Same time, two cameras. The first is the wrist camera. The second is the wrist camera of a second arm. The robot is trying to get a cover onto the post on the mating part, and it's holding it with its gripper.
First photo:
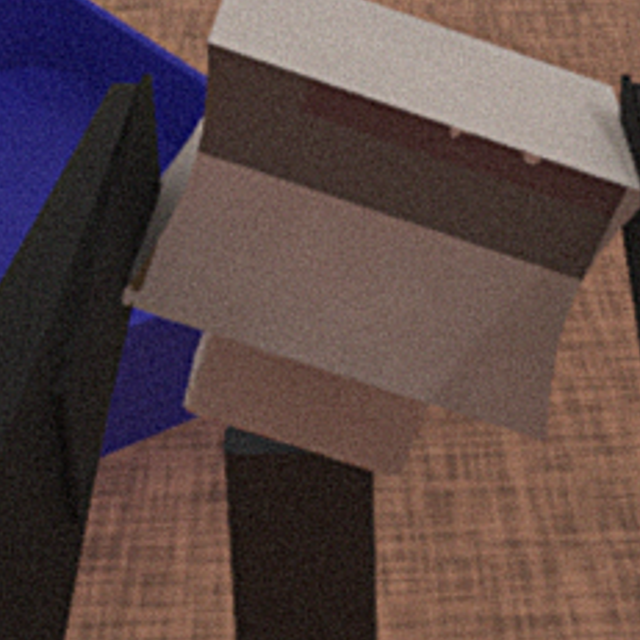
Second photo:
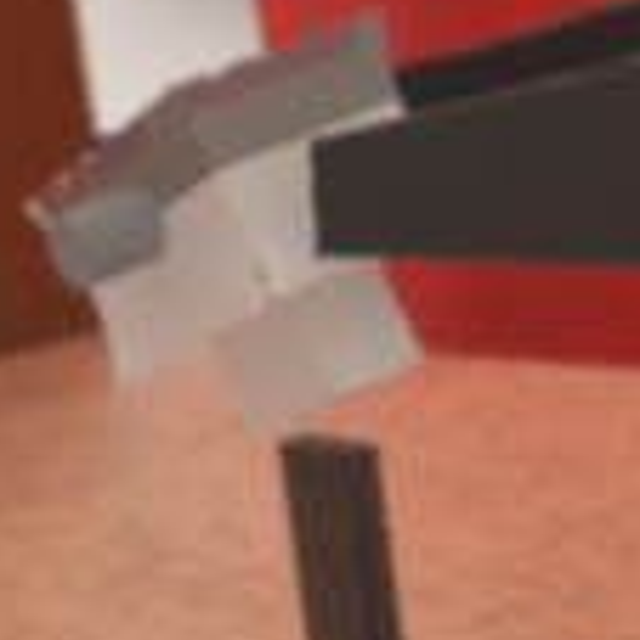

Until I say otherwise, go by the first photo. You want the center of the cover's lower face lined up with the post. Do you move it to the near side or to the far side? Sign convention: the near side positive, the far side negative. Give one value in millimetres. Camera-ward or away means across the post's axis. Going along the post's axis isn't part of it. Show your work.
The first photo: bottom at [295, 415], post at [299, 436]
The second photo: bottom at [340, 400], post at [326, 442]
Let g be the gap along the axis, d the offset away from the first photo's camera, and s the offset to the right in the first photo
s ≈ -0.2 mm
In the first photo it looks 1.6 mm out along the axis: 0.8 g + 0.59 d = 1.6
In the second photo it looks 3.9 mm out along the axis: 0.98 g - 0.15 d + 0.17 s = 3.9
Solving: g = 3.7 mm, d = -2.3 mm
Final answer: -2.3

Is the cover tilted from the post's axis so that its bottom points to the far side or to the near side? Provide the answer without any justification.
Near side

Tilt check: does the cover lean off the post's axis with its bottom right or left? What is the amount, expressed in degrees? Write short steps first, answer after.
Bottom at [295, 415]
30 mm back along its center line: [427, 73]
If it were straight, that would be at [281, 70]
The difference has a component of 147.3 px right
At about 13.67 px/mm, that's 147.3 / 13.67 = 10.8 mm
Its rear end leans asin(10.8 / 30) = 21° that way, so its bottom points left
Final answer: Left, 21°

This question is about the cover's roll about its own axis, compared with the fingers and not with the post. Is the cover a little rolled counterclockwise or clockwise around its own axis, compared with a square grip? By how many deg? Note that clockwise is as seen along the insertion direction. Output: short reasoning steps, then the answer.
Across its bottom, its midline runs from [188, 381] to [400, 449]
Square in the fingers, that would run from [189, 380] to [400, 450]
So it's rolled about 1° counterclockwise
Final answer: Counterclockwise, 1°

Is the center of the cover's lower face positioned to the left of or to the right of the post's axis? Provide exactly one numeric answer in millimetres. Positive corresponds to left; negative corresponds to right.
0.2
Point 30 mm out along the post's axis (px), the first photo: [286, 102]
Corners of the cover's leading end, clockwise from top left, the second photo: [257, 440], [348, 395], [426, 357], [332, 404]
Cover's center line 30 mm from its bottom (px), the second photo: [199, 115]
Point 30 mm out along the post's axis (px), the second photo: [282, 127]
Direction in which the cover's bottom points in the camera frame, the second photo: [0.44, 0.89, 0.09]
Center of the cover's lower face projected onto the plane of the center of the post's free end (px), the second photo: [345, 437]
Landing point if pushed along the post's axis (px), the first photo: [296, 454]

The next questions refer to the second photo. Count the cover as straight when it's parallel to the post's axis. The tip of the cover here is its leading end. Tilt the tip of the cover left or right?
Left

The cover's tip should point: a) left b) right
a
